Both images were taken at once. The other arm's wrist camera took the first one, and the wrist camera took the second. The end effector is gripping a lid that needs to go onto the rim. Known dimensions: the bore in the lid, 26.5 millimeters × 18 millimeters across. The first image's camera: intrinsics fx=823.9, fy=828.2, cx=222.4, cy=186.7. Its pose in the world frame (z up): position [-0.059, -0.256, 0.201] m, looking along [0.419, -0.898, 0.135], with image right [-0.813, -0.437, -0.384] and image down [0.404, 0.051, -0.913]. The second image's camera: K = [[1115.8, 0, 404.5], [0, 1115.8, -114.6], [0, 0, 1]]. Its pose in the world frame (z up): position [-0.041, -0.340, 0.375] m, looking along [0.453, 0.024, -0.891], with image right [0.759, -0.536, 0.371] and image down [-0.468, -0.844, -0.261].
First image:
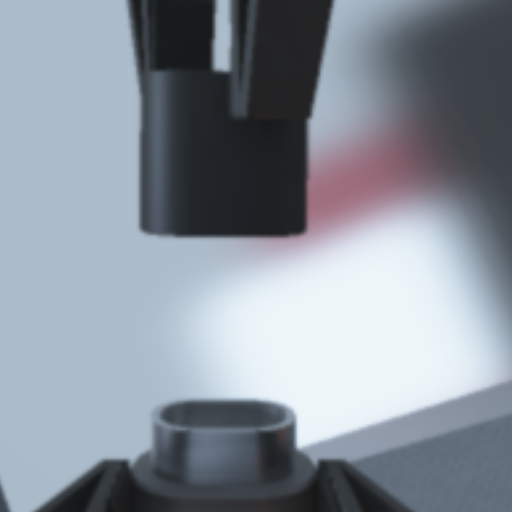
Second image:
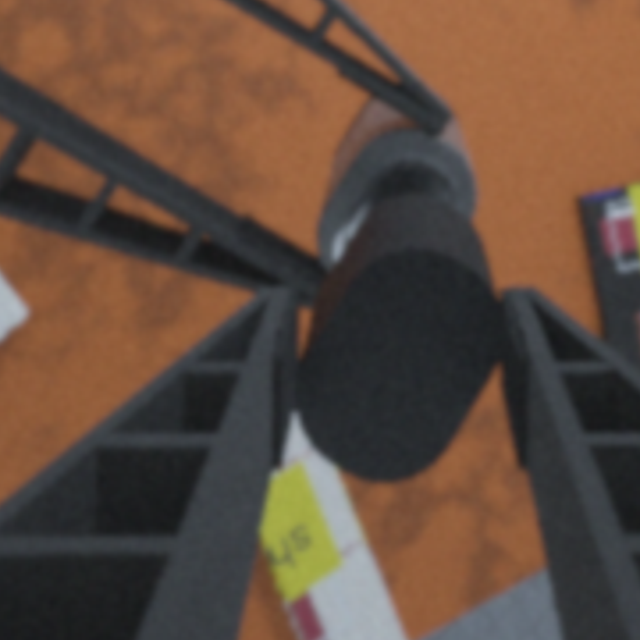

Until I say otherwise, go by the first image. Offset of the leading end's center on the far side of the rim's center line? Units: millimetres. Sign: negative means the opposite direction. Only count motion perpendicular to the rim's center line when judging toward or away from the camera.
0.2
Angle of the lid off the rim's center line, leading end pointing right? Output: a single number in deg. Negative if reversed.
-1
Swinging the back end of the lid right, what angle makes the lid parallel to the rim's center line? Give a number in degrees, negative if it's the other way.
-1
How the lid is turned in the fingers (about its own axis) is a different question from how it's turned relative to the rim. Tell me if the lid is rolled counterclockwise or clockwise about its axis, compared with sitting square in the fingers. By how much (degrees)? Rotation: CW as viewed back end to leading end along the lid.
32 degrees clockwise
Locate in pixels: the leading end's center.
[223, 230]
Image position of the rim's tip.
[223, 413]
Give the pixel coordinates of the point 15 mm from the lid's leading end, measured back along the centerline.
[224, 144]
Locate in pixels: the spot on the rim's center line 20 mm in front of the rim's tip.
[223, 301]
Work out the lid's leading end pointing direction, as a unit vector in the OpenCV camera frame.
[-0.01, 1.00, 0.06]
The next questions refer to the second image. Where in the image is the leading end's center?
[399, 291]
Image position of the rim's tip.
[397, 231]
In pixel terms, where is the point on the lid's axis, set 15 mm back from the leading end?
[399, 329]
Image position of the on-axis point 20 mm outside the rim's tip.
[397, 265]
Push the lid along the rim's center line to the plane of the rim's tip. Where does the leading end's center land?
[398, 231]
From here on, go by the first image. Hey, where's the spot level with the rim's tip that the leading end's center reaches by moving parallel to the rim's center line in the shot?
[223, 413]
